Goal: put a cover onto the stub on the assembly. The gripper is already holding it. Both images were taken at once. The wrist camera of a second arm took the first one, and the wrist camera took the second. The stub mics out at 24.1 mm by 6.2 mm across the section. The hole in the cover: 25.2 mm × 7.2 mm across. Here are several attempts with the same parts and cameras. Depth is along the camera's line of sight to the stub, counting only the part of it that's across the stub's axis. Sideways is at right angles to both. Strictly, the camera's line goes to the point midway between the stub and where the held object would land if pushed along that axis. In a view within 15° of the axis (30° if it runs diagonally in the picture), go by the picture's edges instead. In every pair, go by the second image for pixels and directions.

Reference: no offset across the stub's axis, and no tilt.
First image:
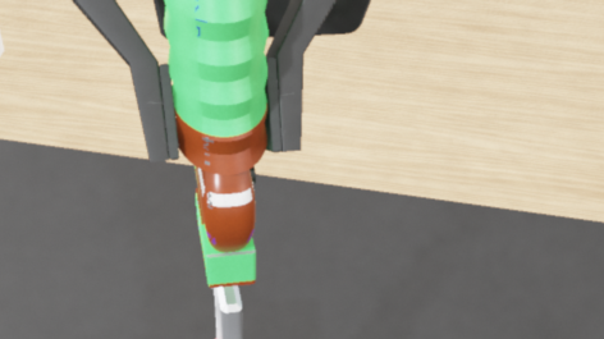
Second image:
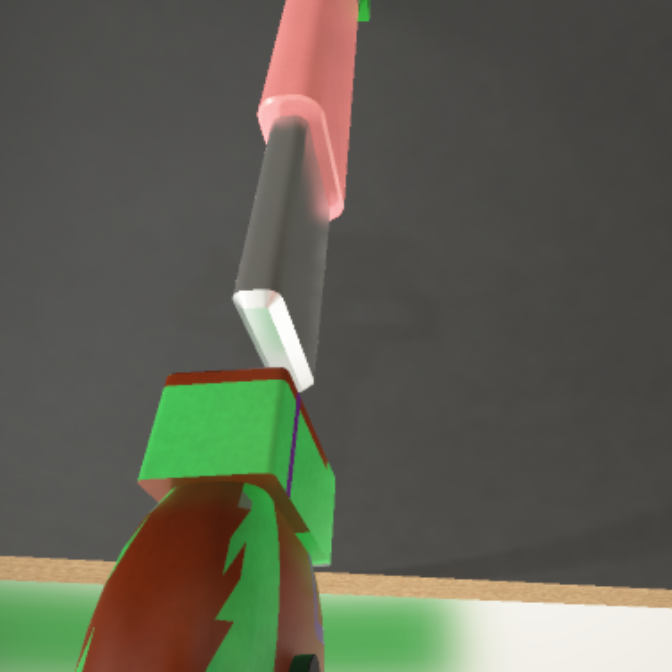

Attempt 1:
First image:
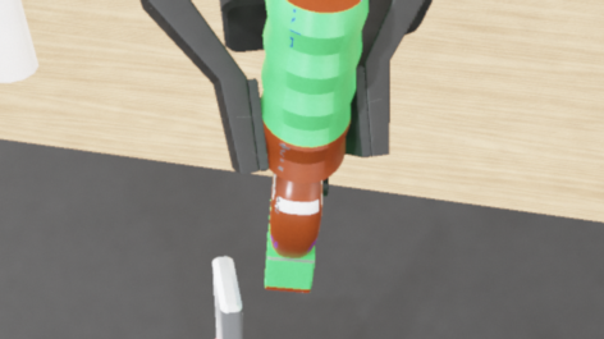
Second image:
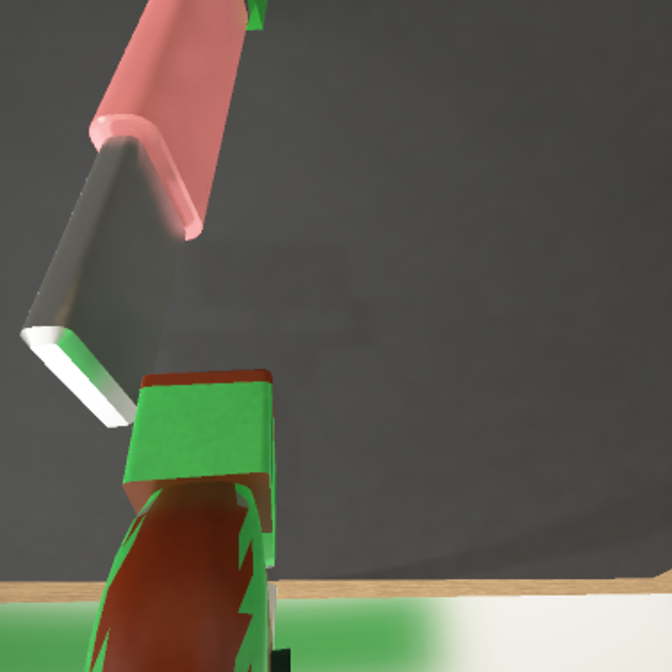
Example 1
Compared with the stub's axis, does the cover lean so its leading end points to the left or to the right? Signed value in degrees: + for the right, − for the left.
-3
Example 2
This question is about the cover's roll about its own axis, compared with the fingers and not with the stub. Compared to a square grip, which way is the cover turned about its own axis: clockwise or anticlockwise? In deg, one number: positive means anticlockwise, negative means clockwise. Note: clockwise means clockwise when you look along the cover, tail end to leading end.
-13
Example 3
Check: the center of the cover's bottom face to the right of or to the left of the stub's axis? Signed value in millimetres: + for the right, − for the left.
16.8
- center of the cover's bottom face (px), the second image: [220, 436]
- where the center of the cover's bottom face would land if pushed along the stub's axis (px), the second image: [228, 379]

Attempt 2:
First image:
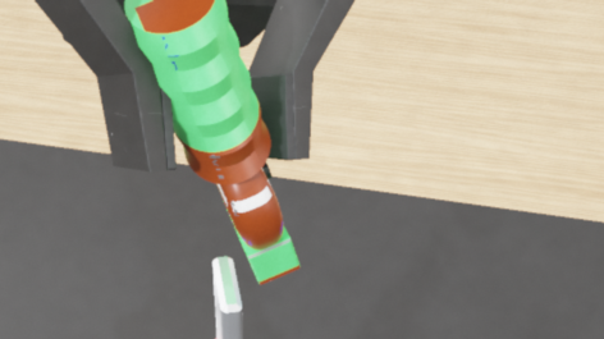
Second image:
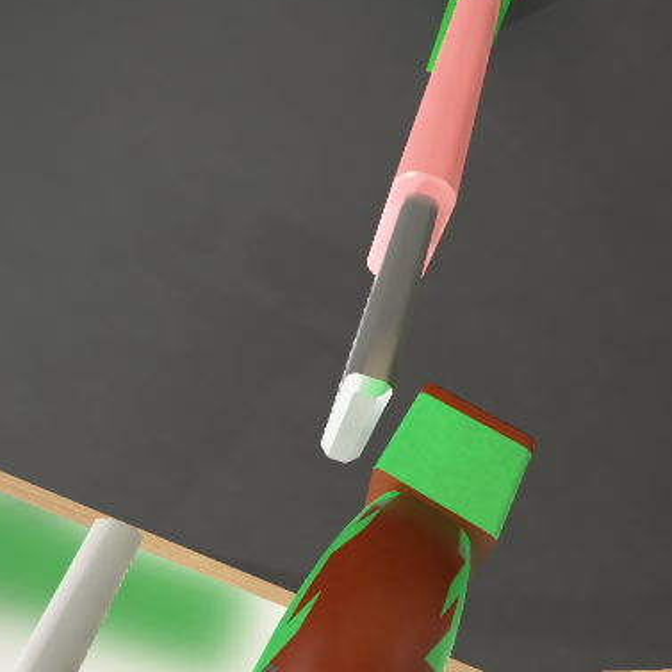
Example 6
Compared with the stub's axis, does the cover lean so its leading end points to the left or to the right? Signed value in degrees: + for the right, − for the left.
17
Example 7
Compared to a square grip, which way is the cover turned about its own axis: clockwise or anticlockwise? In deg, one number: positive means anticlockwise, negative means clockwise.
-14
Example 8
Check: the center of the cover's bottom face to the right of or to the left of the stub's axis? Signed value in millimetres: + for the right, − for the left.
14.0
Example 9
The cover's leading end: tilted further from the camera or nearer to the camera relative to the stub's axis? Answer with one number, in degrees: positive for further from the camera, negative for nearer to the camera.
2
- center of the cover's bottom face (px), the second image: [452, 471]
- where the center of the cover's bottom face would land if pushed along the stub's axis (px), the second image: [458, 434]

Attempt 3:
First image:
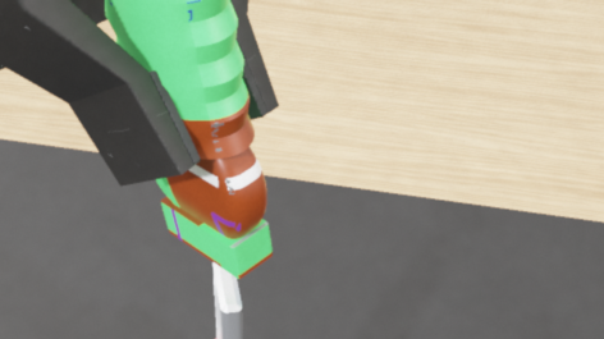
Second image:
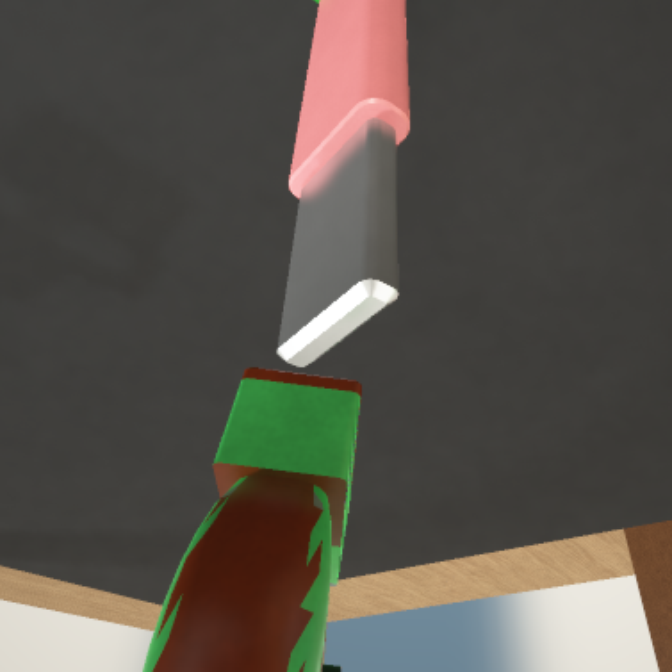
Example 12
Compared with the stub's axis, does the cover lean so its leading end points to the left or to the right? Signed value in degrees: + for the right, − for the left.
6
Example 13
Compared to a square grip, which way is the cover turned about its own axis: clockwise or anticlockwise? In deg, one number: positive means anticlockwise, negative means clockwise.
-11
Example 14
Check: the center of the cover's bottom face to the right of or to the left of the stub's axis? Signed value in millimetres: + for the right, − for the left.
-2.6
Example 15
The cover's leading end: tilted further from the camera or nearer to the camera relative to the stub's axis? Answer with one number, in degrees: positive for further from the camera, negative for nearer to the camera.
4
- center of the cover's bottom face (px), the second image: [304, 443]
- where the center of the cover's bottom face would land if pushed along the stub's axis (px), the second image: [315, 337]
